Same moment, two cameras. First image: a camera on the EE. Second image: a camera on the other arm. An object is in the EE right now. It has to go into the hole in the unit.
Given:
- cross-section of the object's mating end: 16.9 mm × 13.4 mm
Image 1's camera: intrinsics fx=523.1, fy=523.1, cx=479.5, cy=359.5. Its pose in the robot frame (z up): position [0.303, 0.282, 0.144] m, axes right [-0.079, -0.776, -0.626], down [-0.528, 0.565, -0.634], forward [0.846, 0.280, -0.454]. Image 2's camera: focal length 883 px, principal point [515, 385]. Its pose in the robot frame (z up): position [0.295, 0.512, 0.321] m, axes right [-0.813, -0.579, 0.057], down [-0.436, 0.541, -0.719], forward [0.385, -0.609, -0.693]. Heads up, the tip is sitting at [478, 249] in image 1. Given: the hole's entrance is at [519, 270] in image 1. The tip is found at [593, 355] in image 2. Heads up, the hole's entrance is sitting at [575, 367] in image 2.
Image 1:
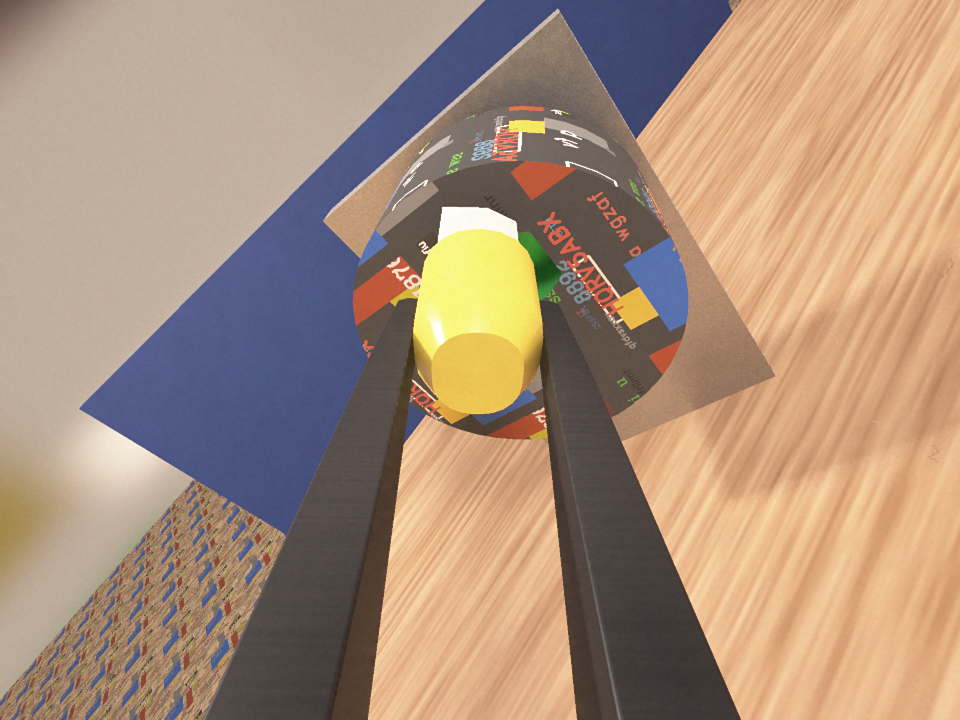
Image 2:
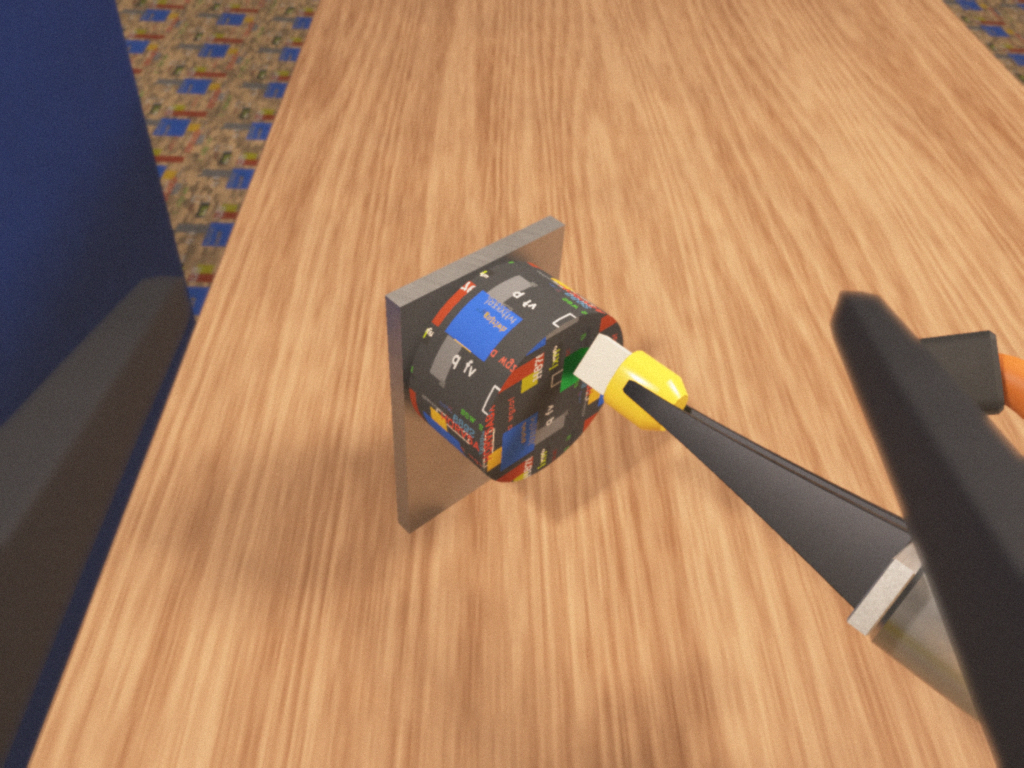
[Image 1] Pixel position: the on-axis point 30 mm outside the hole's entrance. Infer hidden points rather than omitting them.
[515, 359]
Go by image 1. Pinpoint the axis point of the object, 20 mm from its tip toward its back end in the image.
[478, 308]
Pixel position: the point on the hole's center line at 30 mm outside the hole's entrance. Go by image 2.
[635, 411]
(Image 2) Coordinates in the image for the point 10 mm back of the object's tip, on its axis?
[614, 370]
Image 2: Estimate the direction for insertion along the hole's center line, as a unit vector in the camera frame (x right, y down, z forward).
[-0.68, -0.54, 0.50]
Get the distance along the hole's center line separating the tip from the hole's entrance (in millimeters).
7.9
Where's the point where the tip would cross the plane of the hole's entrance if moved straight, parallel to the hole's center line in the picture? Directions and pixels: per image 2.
[577, 344]
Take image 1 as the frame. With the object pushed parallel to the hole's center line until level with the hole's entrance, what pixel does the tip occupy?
[482, 231]
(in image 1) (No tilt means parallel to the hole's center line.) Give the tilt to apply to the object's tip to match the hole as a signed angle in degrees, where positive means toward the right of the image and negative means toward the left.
+4°
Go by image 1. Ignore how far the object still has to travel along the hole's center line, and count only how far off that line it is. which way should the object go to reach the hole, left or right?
right
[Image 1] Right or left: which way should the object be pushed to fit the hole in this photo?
It should be pushed to the right.
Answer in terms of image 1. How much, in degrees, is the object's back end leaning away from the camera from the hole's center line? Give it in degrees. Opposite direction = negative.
0
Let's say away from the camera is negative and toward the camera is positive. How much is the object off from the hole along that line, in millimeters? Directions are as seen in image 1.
+8.2 mm
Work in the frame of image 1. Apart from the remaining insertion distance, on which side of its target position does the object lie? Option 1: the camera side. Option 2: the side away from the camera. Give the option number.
1
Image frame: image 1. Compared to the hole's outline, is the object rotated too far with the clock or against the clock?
with
